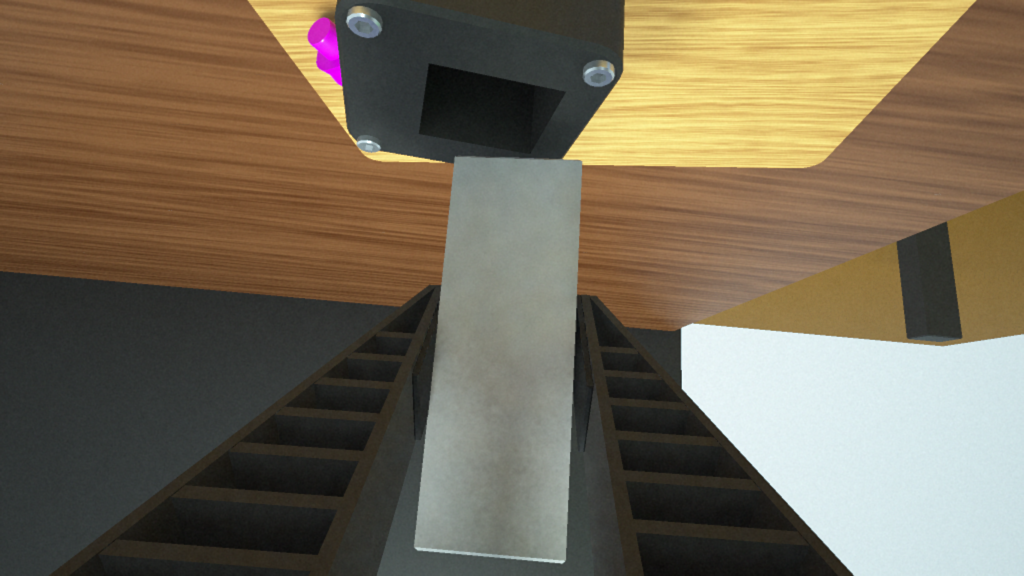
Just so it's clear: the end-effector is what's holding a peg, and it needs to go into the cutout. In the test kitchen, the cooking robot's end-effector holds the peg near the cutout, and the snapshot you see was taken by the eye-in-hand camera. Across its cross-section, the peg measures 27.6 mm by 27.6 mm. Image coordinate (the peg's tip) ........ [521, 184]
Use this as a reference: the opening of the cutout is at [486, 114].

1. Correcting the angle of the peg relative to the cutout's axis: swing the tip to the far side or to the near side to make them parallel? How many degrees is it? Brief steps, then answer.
If it were straight, the peg would be seen about 65° from end-on
It's seen about 65° from end-on
Its back end leans 65 - 65 = 0°
=> 0°
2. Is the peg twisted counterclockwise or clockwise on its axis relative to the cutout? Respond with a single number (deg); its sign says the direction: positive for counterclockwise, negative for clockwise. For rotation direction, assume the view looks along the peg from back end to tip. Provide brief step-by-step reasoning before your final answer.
Across its tip, its midline runs from [466, 182] to [576, 186]
Matched to the cutout, that would run from [466, 174] to [573, 192]
So it's rolled about 17° counterclockwise
=> 17
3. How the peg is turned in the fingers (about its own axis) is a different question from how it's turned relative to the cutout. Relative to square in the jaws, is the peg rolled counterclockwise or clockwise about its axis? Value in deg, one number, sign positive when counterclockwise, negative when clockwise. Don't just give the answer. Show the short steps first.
Across its tip, its midline runs from [466, 182] to [576, 186]
Square in the fingers, that would run from [466, 180] to [576, 187]
So it's rolled about 3° counterclockwise
=> 3
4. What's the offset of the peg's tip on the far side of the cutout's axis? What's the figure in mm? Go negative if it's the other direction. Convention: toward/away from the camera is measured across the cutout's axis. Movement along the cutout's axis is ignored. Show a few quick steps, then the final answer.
Tip at [521, 184], cutout at [486, 114]
Gap along the axis ≈ 10.4 mm
Pushed straight in, it lands at [523, 144]
Its miss has a component of 26.7 px to the far side
Scale that way ≈ 2.24 px/mm
Offset = 26.7 / 2.24 = 11.9 mm
=> 11.9
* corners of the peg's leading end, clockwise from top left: [458, 155], [579, 159], [573, 207], [473, 203]
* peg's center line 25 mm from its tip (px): [513, 284]
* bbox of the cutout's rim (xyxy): [418, 63, 566, 154]
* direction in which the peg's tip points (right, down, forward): [0.07, -0.97, 0.24]
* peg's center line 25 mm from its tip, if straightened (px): [513, 284]
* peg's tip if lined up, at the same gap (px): [482, 157]
